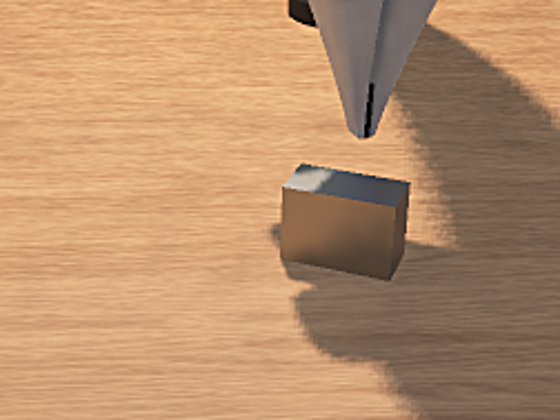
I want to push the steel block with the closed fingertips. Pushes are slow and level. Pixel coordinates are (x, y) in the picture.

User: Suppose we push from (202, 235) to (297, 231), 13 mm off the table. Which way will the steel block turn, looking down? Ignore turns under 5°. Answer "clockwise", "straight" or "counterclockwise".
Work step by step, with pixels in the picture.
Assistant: In the picture, it goes mostly right.
The center of mass is at (344, 221). Projected to the push's height, it's at (343, 232).
The push's line passes through the center of mass.
Pushing right, through the center of mass, slides it with almost no turn.
Answer: straight
